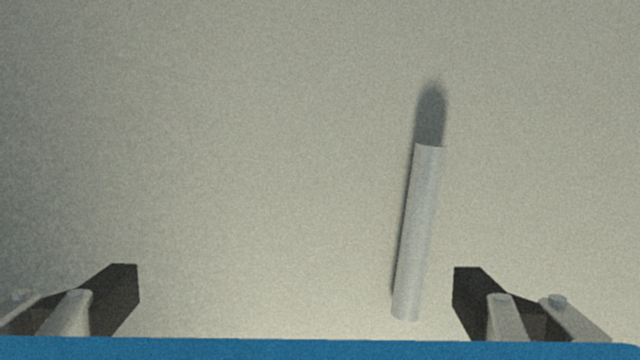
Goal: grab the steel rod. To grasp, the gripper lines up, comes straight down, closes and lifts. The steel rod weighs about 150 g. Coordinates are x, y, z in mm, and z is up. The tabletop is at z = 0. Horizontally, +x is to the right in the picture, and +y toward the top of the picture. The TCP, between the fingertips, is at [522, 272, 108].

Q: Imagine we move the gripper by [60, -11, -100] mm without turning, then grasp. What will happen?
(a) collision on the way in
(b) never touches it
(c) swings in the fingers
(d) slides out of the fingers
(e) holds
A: e
